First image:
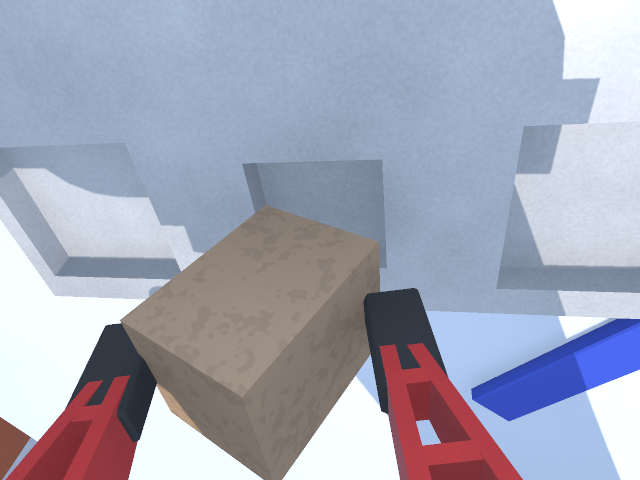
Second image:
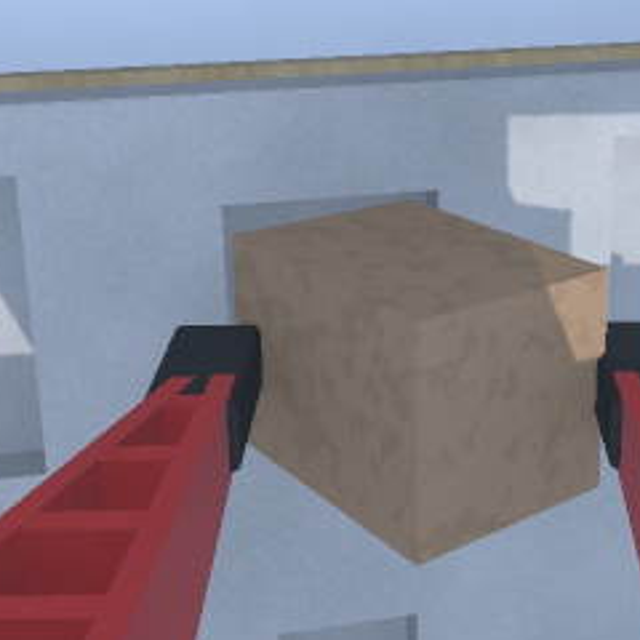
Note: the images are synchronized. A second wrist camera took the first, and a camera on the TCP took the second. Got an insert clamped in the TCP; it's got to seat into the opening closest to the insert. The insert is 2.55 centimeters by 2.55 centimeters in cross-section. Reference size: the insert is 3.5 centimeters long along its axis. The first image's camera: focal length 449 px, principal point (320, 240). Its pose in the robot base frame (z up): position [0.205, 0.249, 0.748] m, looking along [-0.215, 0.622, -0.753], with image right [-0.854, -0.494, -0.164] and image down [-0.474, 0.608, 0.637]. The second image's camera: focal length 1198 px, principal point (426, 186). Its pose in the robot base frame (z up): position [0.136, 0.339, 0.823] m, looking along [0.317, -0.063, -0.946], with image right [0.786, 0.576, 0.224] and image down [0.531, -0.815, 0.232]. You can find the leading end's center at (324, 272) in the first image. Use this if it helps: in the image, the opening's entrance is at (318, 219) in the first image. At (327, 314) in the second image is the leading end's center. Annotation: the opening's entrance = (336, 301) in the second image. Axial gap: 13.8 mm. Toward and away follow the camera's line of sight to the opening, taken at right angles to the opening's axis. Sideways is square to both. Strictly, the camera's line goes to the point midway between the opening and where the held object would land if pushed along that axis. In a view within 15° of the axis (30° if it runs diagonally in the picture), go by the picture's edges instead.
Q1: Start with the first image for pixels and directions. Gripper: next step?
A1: Swing the insert's rear end 24° right and 7° toward the camera, pivoting on its leading end. Move the insert 4.0 mm left and 2.1 mm toward the camera. Then guide it straight in.
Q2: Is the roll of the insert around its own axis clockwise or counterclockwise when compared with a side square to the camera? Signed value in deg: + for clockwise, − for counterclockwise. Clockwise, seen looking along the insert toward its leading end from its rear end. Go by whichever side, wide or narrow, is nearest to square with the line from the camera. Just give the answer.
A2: -35
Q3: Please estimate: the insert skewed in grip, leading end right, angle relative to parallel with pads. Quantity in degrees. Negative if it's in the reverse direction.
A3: 38
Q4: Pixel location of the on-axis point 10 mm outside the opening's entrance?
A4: (310, 248)
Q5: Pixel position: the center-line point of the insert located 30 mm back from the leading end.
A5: (220, 383)
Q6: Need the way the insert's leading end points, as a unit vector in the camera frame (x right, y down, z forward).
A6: [0.57, -0.55, 0.61]
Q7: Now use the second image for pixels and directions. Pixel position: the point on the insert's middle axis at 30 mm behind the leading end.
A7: (486, 396)
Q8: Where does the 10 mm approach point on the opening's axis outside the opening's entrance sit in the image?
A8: (347, 326)
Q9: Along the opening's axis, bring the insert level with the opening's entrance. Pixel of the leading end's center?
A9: (312, 280)
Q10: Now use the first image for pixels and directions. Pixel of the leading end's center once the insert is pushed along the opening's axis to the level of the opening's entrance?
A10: (334, 230)
